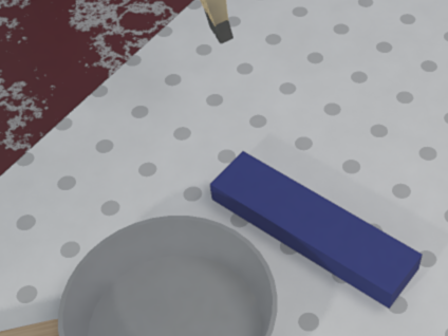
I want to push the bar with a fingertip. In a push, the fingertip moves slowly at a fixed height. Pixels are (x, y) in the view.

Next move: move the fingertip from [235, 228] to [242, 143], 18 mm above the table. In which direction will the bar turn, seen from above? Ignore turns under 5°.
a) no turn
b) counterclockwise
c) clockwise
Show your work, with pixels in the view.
In the view, it goes mostly up.
The center of mass is at [312, 225]. Projected to the push's height, it's at [312, 220].
The push's line passes left of the center of mass.
Pushing up, left of the center of mass, turns it clockwise.
Answer: c
